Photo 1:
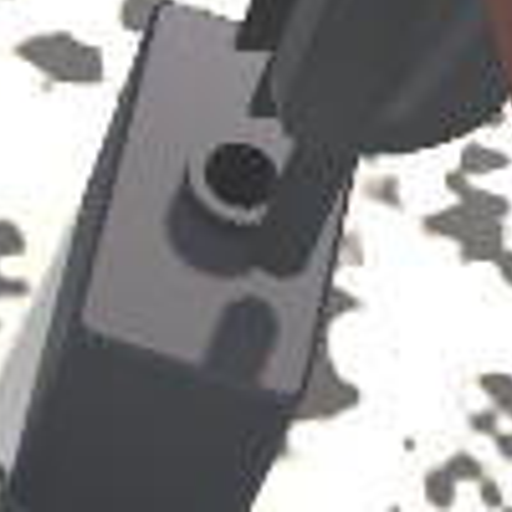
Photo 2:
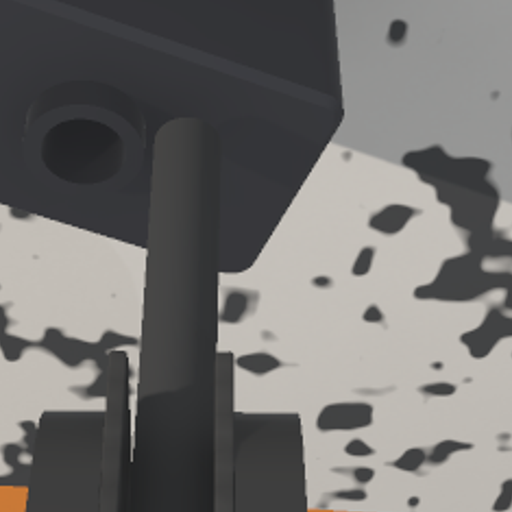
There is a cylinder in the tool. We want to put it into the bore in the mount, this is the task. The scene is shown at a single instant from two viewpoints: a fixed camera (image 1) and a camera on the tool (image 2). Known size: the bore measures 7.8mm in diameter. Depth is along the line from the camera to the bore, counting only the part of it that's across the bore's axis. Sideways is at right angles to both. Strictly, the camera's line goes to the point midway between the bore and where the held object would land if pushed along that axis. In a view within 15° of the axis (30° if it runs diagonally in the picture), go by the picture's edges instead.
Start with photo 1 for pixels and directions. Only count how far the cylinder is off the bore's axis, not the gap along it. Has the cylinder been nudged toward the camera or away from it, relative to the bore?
Toward it

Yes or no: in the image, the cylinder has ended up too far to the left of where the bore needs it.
No

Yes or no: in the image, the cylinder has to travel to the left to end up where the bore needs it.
Yes
